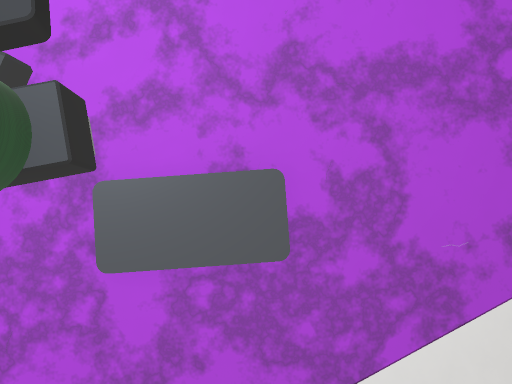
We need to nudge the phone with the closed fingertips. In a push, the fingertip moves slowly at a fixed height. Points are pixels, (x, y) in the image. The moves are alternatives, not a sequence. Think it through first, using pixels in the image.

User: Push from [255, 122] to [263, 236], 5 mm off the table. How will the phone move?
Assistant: Center of mass: [191, 220]
Looking along the push, its line passes 57 mm left of the center of mass.
Pushing on the left turns it clockwise.
Answer: It slides, and turns clockwise by about 30° (seen from above).

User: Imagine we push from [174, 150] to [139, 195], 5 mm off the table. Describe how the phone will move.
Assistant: Center of mass: [191, 220]
Looking along the push, its line passes 46 mm right of the center of mass.
Pushing on the right turns it counterclockwise.
Answer: It slides, and turns counterclockwise by about 15° (seen from above).

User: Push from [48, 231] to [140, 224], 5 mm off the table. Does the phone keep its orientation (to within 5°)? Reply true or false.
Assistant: Center of mass: [191, 220]
The line of the push goes through the center of mass.
That leaves almost no lever to turn it.
Answer: true
